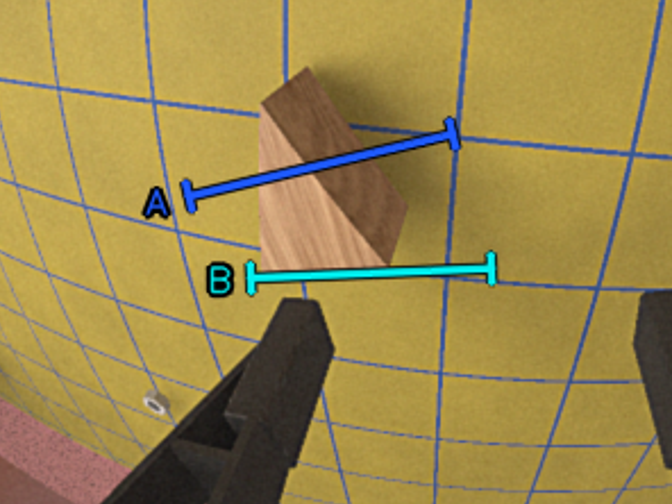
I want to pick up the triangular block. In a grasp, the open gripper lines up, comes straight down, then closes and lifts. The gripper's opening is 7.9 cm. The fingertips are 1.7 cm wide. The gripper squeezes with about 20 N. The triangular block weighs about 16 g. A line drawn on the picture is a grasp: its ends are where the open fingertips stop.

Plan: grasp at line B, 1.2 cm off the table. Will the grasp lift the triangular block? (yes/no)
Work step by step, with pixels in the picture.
Open fingertips: [250, 278] and [491, 268]
Way in: clear.
Between the pads: nothing. They close 0.6 cm to the side of it.
Answer: no
